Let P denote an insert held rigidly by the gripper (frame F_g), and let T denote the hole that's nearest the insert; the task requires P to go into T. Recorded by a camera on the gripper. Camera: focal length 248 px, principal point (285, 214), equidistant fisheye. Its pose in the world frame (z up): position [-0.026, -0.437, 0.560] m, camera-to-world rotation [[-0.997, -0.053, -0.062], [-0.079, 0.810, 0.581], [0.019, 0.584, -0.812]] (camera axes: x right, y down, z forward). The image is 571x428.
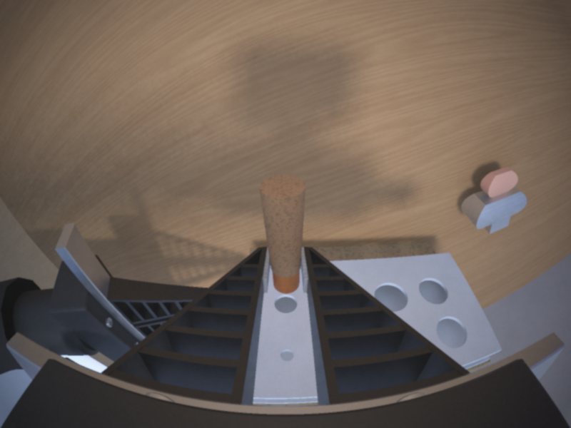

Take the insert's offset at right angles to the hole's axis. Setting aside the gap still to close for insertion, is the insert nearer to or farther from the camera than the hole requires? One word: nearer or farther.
nearer

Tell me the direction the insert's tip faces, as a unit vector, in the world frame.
[-0.11, 0.99, -0.01]

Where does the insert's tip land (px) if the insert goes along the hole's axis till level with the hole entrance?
(286, 312)

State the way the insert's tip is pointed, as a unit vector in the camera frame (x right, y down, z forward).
[0.03, 0.81, 0.59]

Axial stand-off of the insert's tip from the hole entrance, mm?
22.2 mm

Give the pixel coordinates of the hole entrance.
(285, 303)

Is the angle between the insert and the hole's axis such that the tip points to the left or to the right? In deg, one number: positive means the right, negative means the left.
+2

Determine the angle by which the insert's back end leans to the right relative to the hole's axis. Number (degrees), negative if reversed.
-2

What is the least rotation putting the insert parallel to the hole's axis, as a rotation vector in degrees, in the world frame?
[0, 0, -2]

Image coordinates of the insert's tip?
(286, 283)

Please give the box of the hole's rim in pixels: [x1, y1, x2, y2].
[274, 294, 297, 313]

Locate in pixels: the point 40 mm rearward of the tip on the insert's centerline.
(283, 199)

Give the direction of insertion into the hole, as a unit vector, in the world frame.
[-0.08, 1.00, 0.00]

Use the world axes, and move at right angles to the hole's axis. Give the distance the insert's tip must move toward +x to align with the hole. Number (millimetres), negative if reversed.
+0.1

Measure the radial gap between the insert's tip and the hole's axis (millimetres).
5.0 mm
